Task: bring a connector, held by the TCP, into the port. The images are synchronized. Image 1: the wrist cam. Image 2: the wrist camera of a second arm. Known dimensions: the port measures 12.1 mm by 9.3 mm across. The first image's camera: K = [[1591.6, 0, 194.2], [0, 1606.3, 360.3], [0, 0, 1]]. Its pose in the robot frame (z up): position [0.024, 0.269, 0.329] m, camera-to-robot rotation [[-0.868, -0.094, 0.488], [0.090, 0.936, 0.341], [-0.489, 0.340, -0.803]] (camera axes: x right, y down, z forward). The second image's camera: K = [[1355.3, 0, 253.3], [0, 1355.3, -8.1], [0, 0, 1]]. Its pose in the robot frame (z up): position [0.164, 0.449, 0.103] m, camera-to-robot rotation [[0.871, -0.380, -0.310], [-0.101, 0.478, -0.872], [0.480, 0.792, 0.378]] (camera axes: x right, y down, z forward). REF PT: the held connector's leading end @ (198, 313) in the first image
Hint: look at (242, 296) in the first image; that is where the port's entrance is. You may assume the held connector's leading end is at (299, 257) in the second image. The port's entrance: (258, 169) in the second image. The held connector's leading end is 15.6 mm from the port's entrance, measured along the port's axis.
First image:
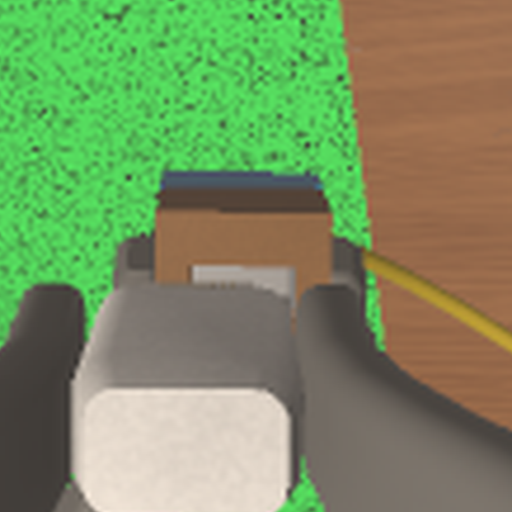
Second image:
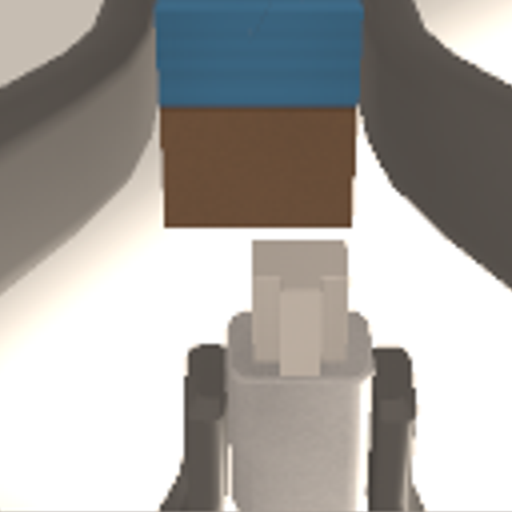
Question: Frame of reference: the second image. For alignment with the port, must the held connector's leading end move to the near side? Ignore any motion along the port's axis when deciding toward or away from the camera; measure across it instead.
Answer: yes
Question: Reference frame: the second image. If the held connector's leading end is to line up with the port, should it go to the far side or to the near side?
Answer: near side
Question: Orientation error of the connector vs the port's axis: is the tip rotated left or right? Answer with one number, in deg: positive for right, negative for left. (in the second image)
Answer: -1
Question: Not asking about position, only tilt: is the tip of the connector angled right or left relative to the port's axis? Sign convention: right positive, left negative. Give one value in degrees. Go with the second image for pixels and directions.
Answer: -1
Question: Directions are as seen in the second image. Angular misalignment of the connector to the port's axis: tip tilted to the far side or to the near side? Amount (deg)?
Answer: near side, 1°
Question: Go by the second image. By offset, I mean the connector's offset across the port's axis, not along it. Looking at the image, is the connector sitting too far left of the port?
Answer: No
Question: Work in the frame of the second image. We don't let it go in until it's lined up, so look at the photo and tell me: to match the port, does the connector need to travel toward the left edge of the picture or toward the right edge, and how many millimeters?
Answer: Toward the left edge, 4.9 mm
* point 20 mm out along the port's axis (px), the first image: (246, 343)
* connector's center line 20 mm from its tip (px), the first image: (193, 362)
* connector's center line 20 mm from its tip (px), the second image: (299, 369)
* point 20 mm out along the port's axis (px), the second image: (258, 296)
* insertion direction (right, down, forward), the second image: [0.00, -0.84, -0.54]
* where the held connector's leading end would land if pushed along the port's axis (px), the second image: (302, 157)
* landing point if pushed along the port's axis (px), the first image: (199, 279)
